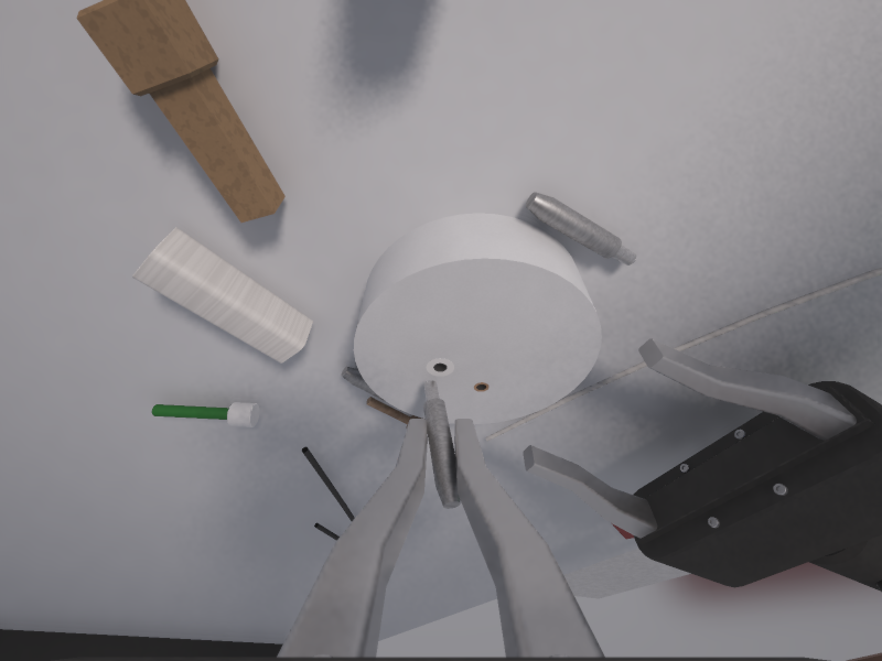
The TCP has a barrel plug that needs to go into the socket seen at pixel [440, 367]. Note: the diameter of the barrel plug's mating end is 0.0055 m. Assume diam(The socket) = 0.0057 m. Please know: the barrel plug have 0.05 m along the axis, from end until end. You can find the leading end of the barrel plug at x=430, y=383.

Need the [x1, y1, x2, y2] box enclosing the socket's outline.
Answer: [433, 363, 447, 371]

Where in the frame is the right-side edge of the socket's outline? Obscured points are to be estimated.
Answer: x=447, y=367

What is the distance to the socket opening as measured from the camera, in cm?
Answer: 15.8 cm

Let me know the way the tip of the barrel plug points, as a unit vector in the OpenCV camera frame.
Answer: [-0.16, -0.70, 0.70]

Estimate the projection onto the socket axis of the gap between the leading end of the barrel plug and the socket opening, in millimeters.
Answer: 2.9 mm

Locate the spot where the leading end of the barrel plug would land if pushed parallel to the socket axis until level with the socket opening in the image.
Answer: x=430, y=377

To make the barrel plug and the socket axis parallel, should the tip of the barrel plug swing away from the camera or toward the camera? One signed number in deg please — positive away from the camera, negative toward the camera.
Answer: 0

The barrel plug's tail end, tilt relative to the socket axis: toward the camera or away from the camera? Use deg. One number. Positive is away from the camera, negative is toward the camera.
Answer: 0

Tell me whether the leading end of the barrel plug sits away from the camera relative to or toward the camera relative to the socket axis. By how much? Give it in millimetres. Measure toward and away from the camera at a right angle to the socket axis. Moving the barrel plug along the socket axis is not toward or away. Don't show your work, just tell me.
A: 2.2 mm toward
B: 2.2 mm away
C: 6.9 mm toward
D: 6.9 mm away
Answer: D

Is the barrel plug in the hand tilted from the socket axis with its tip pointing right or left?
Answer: left

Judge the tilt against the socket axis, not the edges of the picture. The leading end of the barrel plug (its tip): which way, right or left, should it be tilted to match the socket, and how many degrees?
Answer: Right, 9°

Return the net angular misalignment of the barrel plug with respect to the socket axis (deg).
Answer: 9°
